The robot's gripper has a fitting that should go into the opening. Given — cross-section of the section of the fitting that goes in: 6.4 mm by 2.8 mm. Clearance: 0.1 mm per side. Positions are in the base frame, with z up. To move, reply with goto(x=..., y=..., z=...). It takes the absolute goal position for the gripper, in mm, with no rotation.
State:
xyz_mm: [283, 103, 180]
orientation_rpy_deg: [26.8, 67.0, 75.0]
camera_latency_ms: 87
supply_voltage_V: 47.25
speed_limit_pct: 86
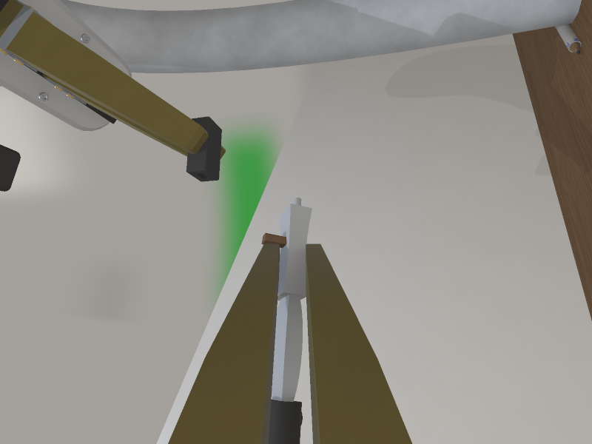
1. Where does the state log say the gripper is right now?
[283, 103, 180]
